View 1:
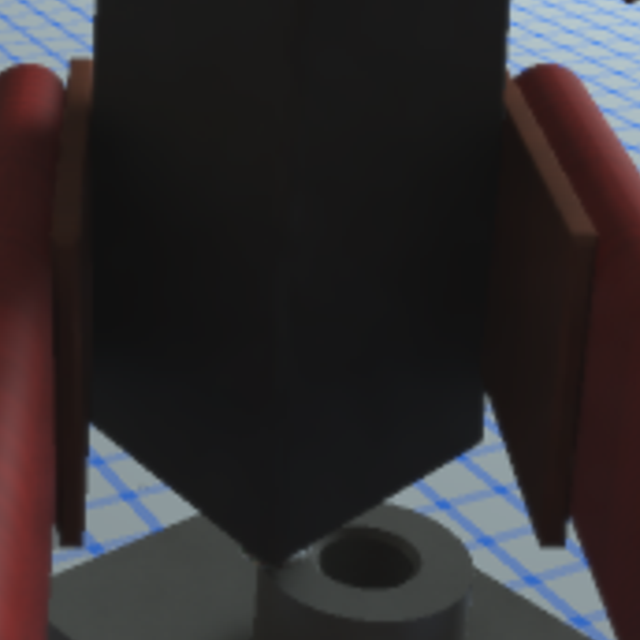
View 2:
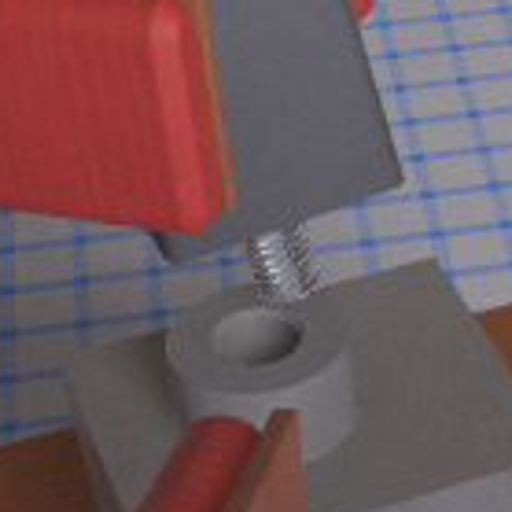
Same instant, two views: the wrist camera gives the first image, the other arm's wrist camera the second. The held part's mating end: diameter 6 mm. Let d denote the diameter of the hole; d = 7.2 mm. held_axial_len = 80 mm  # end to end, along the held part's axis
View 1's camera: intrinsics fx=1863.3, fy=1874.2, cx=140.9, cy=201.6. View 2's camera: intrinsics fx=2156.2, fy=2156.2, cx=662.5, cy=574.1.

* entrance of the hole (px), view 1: (365, 556)
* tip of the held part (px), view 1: (274, 543)
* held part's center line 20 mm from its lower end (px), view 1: (284, 328)
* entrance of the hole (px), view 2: (257, 336)
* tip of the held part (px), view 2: (290, 286)
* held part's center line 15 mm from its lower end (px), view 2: (246, 141)
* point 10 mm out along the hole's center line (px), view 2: (241, 244)
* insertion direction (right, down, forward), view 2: [0.01, 0.72, 0.70]
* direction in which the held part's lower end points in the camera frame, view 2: [0.15, 0.76, 0.63]
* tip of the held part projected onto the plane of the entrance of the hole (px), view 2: (291, 291)
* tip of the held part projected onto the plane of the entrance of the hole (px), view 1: (273, 549)
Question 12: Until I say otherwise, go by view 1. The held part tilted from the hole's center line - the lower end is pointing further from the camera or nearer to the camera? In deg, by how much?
further, 9°
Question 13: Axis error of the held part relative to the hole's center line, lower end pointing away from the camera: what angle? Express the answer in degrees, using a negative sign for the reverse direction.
9
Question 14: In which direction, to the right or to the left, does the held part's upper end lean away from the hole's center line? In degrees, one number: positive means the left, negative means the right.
1
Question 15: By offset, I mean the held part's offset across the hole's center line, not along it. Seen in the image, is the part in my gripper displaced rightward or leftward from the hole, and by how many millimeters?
Leftward, 7.0 mm
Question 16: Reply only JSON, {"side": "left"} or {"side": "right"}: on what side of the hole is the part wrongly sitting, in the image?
{"side": "left"}
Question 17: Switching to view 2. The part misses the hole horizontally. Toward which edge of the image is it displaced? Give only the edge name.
right
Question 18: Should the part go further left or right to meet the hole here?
left
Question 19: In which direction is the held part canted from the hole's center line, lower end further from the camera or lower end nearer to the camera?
nearer
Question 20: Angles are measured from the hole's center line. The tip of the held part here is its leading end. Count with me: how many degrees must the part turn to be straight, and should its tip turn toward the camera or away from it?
6 degrees, away from the camera.
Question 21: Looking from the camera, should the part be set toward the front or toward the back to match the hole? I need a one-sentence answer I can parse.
It should be set toward the front.
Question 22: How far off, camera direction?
5.9 mm too far from the camera.
